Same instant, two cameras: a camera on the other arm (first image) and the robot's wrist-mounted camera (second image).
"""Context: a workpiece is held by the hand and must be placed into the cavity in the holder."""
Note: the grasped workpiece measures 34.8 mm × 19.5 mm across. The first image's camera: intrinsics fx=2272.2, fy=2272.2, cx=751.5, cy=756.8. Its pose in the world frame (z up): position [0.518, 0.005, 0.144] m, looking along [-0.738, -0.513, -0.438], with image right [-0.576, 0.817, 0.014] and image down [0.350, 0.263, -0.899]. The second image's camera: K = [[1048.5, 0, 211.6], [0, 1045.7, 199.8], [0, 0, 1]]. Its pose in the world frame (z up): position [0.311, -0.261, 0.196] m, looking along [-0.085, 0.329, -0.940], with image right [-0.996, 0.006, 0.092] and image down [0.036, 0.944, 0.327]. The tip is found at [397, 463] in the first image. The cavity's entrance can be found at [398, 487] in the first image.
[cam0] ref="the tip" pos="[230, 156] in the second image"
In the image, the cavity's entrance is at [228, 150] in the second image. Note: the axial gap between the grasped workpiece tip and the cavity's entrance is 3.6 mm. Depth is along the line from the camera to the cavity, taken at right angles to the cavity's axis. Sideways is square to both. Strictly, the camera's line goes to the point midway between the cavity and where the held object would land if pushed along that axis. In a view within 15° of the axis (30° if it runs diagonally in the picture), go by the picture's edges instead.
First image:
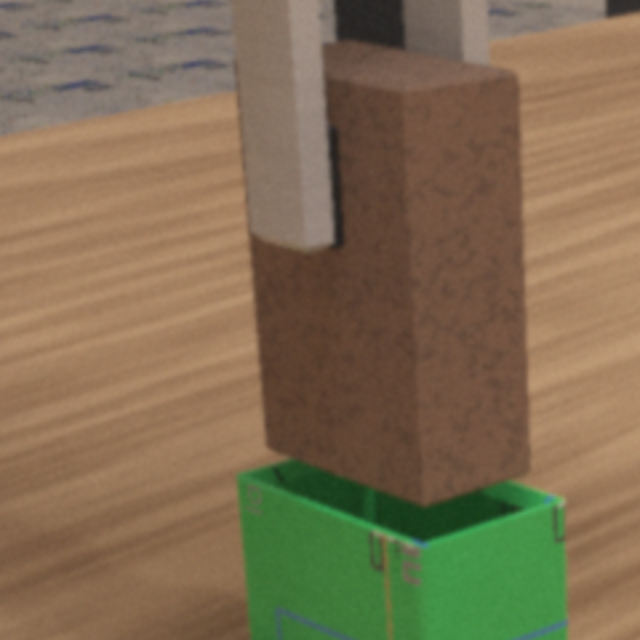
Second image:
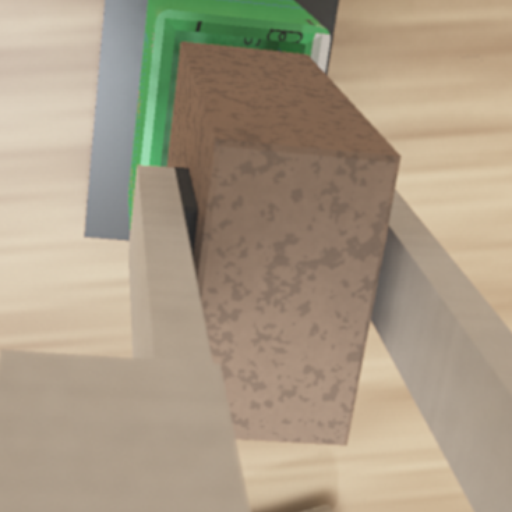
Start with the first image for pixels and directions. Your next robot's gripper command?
It's lined up and straight, so slide it straight in.
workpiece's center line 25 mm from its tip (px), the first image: [387, 289]
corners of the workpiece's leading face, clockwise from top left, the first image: [272, 451], [372, 423], [524, 475], [424, 506]
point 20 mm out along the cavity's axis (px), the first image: [390, 350]
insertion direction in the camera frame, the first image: [-0.01, 0.90, 0.44]
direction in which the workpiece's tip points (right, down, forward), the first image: [-0.01, 0.90, 0.44]
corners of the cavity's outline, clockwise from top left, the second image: [176, 32], [308, 46], [275, 258], [152, 248]
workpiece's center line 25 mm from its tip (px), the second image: [250, 209]
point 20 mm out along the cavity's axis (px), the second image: [243, 189]
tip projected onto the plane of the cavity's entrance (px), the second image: [227, 150]
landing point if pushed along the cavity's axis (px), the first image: [398, 487]
